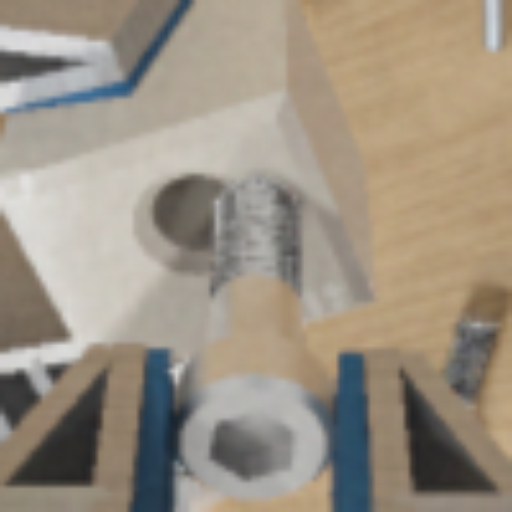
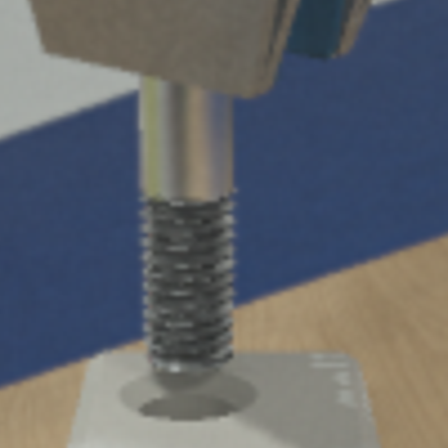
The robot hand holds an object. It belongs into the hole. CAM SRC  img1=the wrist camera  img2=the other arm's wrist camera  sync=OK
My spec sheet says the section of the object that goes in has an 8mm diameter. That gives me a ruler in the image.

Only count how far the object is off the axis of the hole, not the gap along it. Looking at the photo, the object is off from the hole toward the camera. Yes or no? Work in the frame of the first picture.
Yes
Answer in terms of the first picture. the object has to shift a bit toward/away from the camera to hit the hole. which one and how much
away, 2.3 mm
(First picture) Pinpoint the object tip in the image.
(258,210)
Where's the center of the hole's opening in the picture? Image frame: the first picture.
(196,223)
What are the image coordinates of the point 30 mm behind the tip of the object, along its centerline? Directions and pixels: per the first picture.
(253,432)
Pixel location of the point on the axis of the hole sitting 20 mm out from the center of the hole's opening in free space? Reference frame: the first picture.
(187,361)
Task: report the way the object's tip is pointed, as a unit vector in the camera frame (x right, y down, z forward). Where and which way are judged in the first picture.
[0.01, -0.55, 0.83]
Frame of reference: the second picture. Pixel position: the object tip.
(189,358)
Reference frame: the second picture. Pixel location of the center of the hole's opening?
(187,394)
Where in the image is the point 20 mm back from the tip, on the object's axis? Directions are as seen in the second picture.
(186,131)
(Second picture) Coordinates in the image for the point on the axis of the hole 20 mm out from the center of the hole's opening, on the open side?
(185,158)
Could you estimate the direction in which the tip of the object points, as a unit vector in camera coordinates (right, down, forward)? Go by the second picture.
[0.00, 0.93, 0.38]
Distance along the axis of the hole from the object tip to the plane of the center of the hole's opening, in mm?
1.0 mm
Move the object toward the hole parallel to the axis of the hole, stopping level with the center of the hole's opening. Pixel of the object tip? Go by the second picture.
(189,369)
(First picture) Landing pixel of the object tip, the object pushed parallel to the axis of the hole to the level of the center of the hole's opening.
(258,204)
